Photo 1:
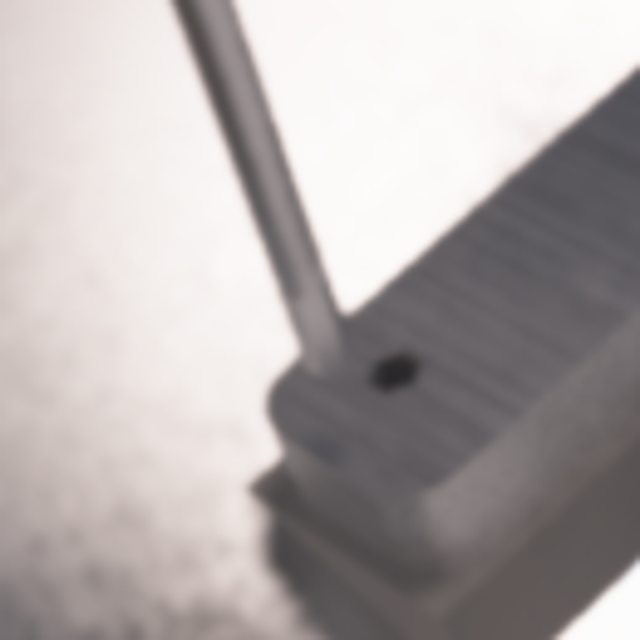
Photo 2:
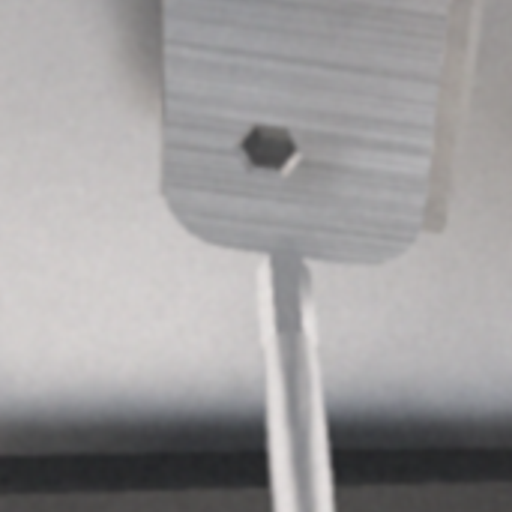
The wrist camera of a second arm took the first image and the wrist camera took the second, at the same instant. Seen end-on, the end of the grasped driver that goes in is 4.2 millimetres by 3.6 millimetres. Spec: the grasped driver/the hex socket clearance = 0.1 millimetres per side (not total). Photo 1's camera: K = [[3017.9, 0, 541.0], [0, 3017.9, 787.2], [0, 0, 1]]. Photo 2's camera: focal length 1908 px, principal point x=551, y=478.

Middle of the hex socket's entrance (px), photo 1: x=393, y=368
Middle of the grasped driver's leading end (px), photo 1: x=330, y=358
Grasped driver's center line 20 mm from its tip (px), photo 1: x=268, y=186
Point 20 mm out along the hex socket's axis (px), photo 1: x=312, y=176
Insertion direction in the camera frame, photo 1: [0.26, 0.59, 0.76]
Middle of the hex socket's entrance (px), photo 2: x=267, y=151
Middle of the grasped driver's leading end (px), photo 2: x=283, y=269
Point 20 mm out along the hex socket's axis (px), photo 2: x=228, y=300
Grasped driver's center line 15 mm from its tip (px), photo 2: x=293, y=397
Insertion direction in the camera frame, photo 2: [0.03, -0.67, 0.74]
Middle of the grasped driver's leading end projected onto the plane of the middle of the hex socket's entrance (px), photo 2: x=295, y=215
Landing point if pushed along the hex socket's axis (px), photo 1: x=361, y=427
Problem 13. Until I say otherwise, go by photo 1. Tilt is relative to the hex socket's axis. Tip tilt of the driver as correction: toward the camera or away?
As correction, the tip should be tilted 11° toward the camera.
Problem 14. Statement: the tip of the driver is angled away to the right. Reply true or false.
false
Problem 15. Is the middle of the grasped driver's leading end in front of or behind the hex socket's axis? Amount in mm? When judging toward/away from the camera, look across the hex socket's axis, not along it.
5 mm in front
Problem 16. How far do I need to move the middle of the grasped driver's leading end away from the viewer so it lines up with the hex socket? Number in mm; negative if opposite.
+5
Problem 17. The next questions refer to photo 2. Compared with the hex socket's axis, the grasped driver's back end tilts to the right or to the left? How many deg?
11° right
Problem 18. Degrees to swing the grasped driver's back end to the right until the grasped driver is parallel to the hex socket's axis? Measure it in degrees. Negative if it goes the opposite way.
-11
